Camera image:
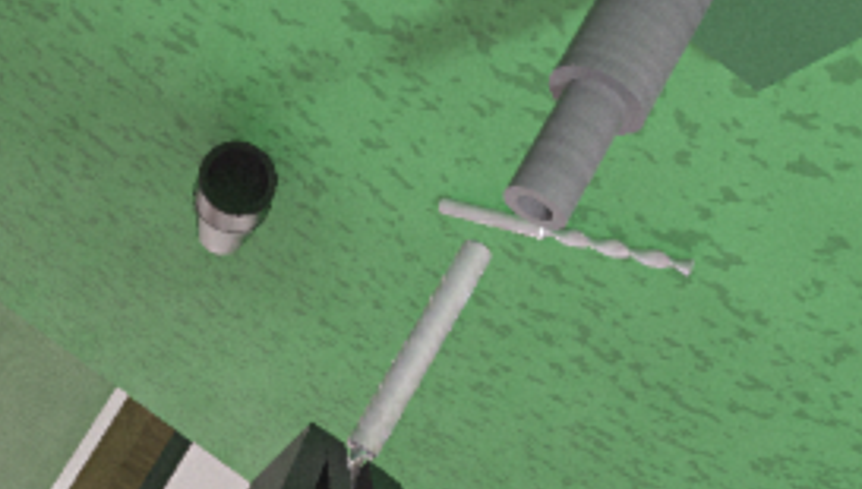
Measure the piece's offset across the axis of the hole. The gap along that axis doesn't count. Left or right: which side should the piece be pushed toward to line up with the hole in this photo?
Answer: right
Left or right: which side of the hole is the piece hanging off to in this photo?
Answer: left
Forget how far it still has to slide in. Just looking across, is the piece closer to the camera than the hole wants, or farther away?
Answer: closer
